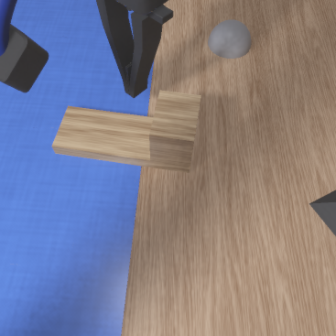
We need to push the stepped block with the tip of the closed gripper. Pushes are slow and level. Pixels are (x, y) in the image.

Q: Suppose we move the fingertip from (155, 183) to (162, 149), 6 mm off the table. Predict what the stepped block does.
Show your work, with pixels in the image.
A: In the image, it goes mostly up.
The center of mass is at (148, 133). Projected to the push's height, it's at (148, 141).
The push's line passes right of the center of mass.
Pushing up, right of the center of mass, turns it counterclockwise.
Answer: It slides, and turns counterclockwise by about 20° (seen from above).
